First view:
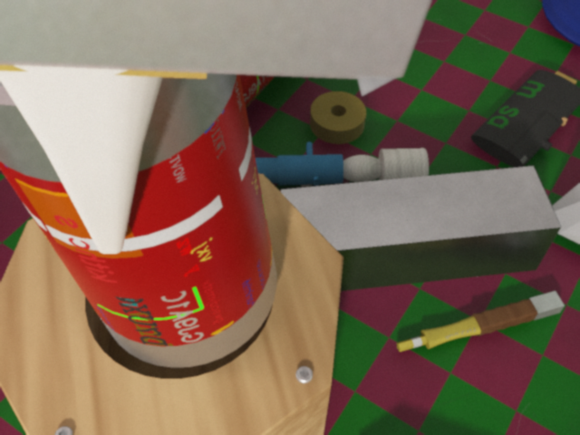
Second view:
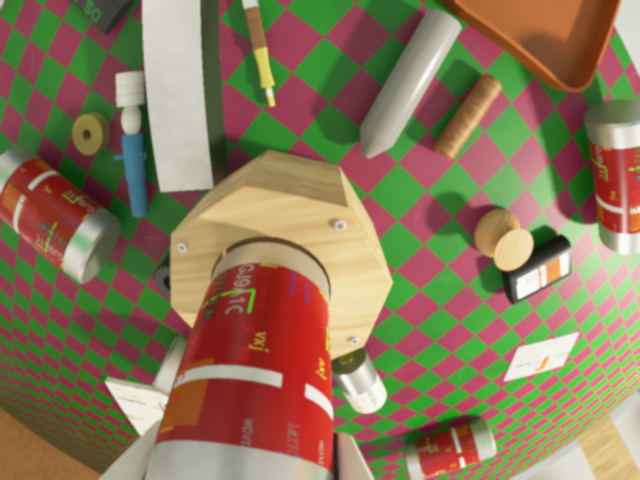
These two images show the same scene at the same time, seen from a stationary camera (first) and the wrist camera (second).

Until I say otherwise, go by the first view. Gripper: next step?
Swing the held workpiece's rear end 5° right, pivoting on its leading end. Shift the held workpiece 3.1 mm left. Then guide it straight in.
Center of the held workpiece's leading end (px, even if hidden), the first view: (190, 287)
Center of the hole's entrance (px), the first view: (180, 290)
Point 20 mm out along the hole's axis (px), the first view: (172, 254)
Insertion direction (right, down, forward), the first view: [-0.01, 0.59, 0.81]
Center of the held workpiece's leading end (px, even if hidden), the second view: (270, 288)
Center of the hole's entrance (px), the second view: (269, 291)
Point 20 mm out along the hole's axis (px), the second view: (263, 319)
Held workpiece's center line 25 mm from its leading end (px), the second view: (263, 329)
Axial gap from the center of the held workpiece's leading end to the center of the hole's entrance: 2.4 mm
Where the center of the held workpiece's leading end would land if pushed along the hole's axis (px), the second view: (271, 285)
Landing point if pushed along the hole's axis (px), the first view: (191, 291)

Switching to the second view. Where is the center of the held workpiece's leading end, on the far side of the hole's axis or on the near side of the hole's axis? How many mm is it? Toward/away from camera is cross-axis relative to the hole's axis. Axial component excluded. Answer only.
3.4 mm to the near side
